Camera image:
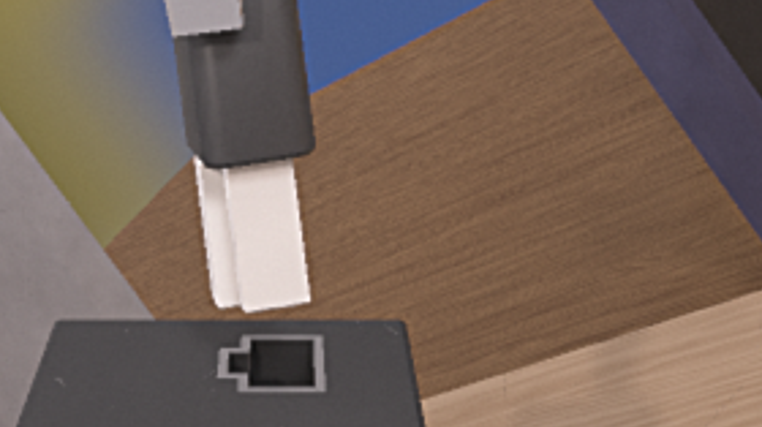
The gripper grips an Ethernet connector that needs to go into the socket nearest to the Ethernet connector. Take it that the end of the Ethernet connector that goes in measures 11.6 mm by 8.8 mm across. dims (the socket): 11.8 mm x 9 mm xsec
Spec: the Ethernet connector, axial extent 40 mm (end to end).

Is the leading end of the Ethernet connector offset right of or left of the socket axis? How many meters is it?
0.0013 m left

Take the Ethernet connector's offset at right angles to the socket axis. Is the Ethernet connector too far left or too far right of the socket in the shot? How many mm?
Left, 1.3 mm

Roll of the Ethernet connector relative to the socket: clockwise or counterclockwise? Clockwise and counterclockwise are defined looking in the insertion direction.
counterclockwise

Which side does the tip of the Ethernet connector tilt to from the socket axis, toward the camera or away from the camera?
toward

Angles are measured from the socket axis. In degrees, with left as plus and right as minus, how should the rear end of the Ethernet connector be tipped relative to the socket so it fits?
-7°

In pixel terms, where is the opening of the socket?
[281, 362]

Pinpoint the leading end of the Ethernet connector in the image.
[268, 294]

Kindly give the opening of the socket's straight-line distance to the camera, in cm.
16.5 cm

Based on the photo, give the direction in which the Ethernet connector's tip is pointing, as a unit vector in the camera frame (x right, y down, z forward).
[0.13, 0.99, 0.02]

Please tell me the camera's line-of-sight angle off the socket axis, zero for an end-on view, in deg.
66

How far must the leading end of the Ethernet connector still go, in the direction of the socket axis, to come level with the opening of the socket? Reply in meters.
0.0073 m

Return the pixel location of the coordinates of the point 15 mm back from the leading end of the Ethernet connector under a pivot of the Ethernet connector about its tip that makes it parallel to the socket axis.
[267, 153]

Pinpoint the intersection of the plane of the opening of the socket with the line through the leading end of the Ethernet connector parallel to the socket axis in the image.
[269, 361]
